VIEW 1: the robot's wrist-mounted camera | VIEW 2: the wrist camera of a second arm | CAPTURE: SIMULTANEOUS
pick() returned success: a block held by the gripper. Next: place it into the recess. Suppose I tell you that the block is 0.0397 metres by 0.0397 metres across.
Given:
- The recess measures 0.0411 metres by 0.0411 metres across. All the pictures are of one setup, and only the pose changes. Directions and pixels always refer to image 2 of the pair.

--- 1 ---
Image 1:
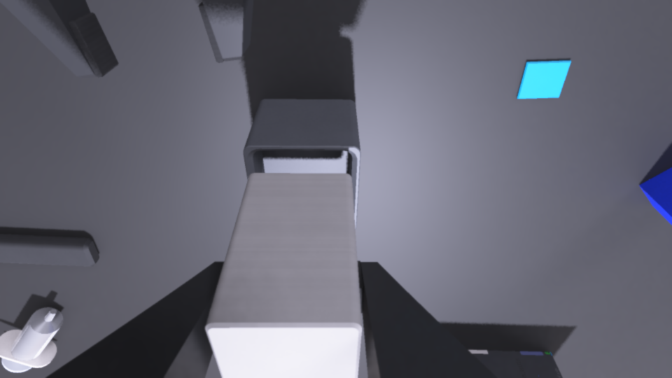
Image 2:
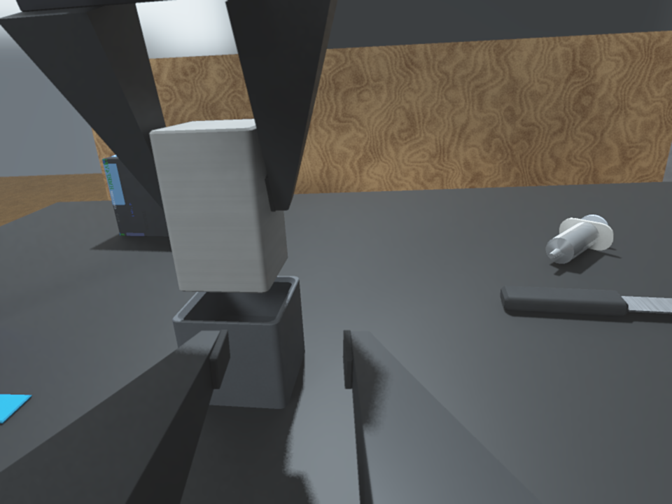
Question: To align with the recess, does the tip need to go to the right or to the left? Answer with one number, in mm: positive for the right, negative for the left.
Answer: 0

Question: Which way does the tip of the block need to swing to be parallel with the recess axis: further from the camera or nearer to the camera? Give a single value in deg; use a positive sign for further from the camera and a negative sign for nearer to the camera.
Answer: 0

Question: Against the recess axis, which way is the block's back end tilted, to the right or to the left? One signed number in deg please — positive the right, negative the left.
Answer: 0

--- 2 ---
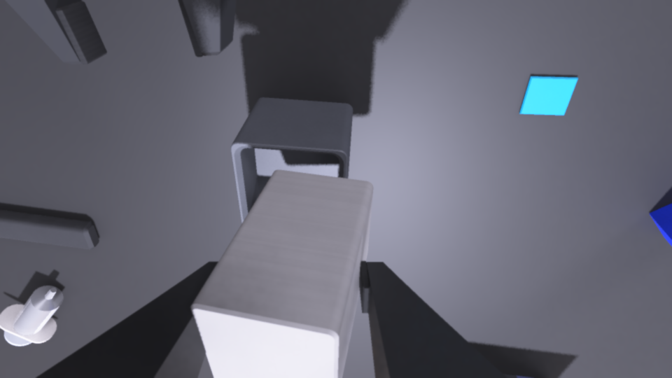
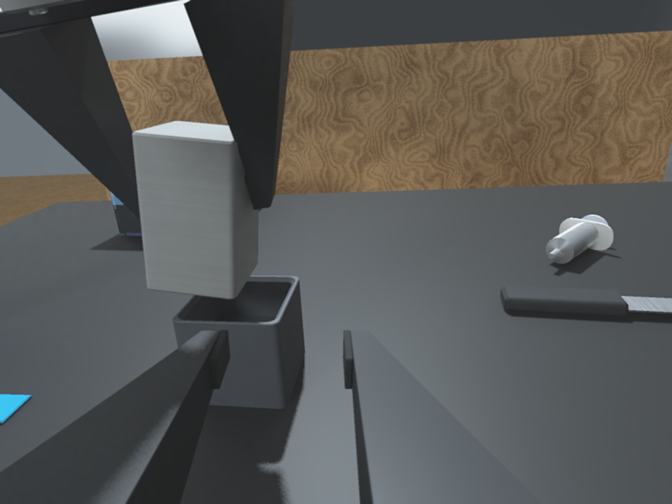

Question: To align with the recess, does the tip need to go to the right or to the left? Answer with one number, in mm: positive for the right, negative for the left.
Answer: 14

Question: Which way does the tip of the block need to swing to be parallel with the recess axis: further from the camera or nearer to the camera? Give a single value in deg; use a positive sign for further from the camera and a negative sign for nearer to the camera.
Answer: -4

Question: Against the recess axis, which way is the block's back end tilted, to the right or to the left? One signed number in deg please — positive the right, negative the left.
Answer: 6

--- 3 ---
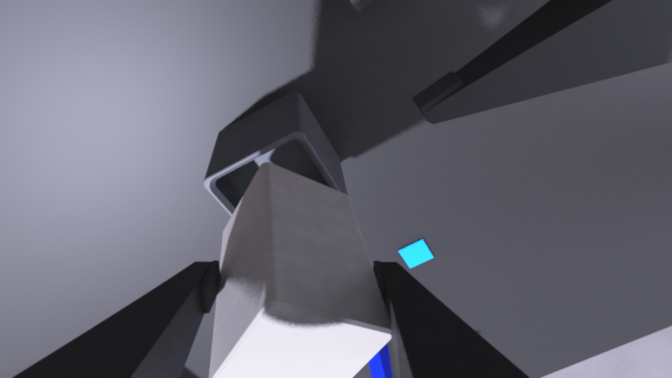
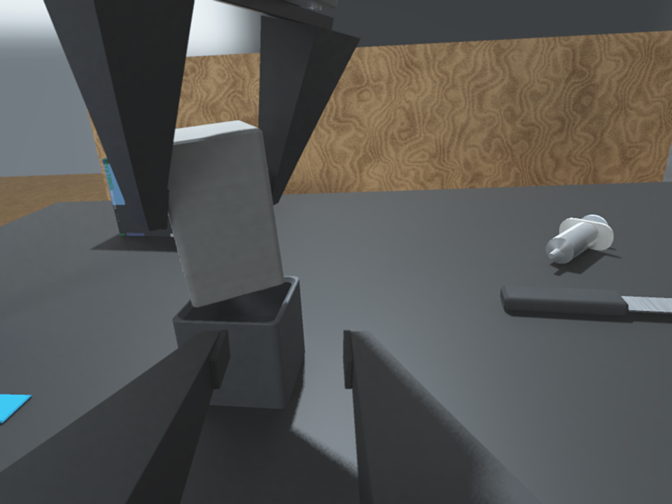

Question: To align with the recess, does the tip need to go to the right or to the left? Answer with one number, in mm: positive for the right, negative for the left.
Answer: 3

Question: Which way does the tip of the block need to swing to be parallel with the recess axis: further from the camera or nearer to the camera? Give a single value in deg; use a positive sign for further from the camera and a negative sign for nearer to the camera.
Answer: -2

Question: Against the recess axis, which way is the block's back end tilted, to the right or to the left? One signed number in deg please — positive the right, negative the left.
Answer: -3

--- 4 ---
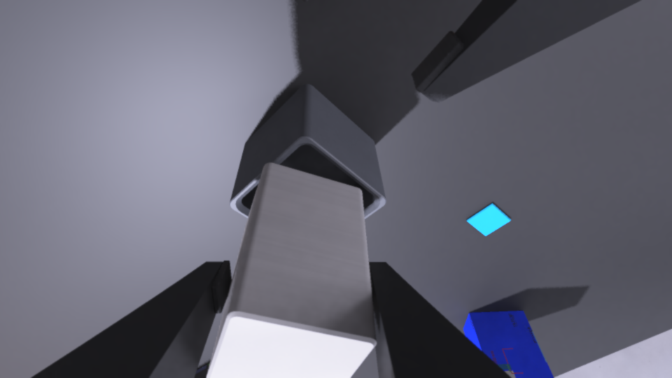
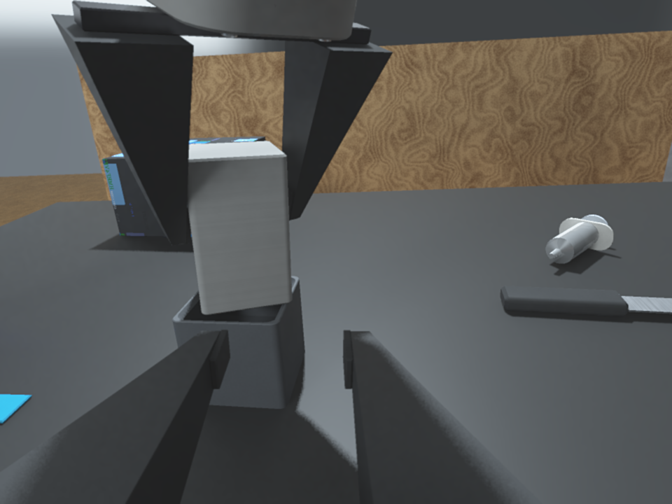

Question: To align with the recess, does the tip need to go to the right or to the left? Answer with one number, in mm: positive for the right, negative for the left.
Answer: -2

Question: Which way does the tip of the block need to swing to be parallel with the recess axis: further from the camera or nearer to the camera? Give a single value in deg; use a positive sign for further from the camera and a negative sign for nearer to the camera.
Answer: -1

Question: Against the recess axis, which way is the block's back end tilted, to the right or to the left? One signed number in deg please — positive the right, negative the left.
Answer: 2

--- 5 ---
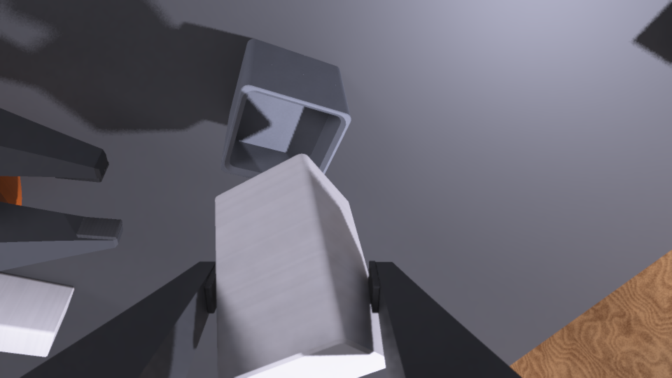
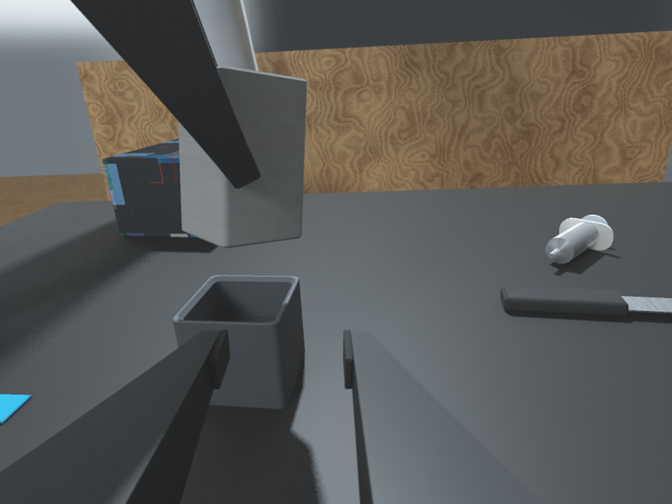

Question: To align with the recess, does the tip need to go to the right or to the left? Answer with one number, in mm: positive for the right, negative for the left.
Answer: -4

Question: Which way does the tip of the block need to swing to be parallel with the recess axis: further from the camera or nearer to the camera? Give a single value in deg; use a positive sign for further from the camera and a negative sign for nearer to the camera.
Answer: 6

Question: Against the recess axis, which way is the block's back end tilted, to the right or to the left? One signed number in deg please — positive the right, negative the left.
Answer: 7

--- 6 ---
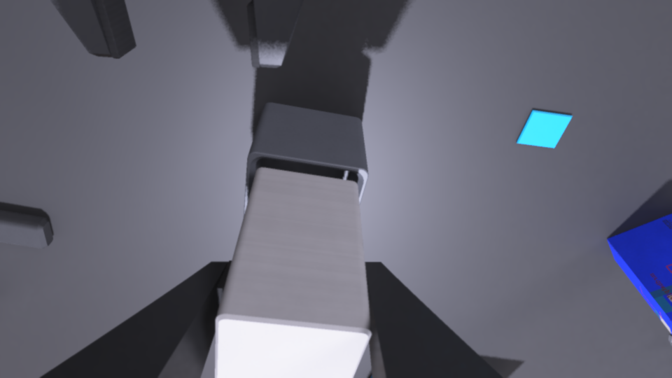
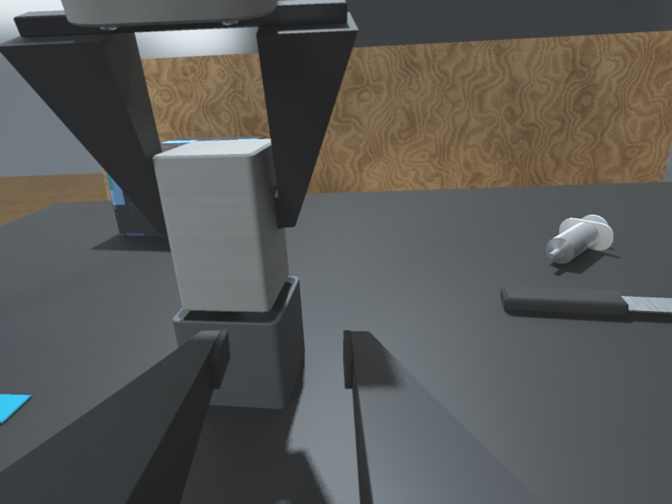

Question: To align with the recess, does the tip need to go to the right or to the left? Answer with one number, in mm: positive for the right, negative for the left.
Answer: 0

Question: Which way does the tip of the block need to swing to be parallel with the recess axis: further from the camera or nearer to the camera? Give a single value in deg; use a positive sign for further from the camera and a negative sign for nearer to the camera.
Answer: -1

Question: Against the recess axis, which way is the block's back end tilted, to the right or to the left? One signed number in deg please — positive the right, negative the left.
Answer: 0
